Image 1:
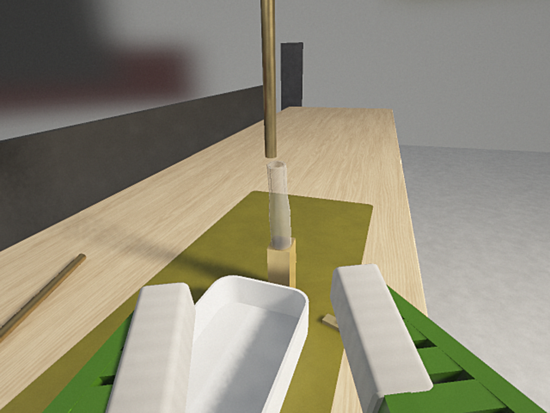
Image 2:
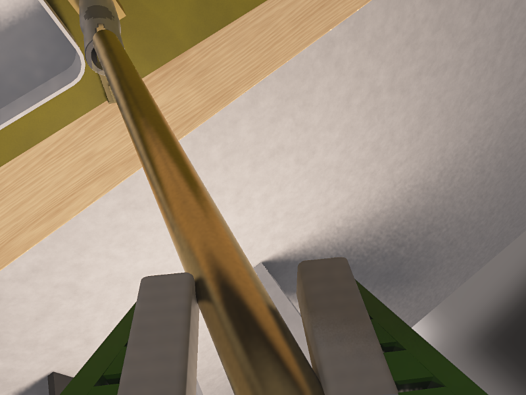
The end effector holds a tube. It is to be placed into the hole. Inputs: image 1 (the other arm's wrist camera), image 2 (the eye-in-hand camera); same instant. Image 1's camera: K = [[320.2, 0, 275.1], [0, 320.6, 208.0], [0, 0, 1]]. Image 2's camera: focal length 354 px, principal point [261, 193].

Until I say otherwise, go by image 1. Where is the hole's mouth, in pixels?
[276, 164]
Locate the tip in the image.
[270, 156]
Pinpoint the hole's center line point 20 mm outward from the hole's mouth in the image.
[275, 142]
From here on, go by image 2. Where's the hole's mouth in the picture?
[106, 57]
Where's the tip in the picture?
[106, 42]
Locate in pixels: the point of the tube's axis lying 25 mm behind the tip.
[115, 62]
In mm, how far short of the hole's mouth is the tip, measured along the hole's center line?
5.2 mm
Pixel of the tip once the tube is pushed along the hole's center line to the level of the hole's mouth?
[105, 39]
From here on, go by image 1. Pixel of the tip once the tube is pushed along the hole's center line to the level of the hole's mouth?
[271, 161]
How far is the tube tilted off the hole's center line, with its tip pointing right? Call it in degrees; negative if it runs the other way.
-3
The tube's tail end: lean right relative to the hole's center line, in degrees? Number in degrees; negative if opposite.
3
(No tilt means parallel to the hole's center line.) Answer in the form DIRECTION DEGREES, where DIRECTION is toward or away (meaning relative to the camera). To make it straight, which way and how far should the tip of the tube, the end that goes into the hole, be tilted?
away 4
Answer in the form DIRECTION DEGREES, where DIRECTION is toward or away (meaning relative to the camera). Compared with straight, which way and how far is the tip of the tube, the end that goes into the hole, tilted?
toward 4
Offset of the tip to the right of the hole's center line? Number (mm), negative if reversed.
-4.5
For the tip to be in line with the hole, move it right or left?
Right
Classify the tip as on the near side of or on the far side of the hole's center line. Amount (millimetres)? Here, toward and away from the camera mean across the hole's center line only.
6.5 mm to the far side
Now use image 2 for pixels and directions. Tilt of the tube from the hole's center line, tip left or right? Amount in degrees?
5 degrees left
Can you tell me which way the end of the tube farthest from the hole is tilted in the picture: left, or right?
Right
